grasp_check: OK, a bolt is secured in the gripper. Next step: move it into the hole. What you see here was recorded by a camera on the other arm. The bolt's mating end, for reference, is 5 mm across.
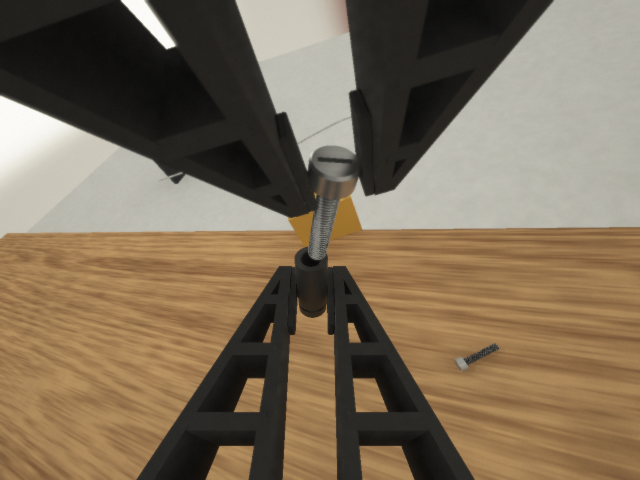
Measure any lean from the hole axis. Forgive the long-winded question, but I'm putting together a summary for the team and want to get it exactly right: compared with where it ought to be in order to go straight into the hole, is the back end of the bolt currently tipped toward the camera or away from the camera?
Toward
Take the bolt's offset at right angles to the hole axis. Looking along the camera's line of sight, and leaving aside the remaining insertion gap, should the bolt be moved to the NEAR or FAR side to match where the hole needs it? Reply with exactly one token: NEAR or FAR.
NEAR
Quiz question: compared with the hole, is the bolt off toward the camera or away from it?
Away from it
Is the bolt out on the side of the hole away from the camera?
Yes
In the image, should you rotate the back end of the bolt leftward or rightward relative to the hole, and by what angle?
Leftward, 7°
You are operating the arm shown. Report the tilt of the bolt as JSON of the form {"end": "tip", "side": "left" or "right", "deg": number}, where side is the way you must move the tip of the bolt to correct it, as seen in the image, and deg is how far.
{"end": "tip", "side": "right", "deg": 7}
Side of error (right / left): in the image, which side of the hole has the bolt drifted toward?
Right
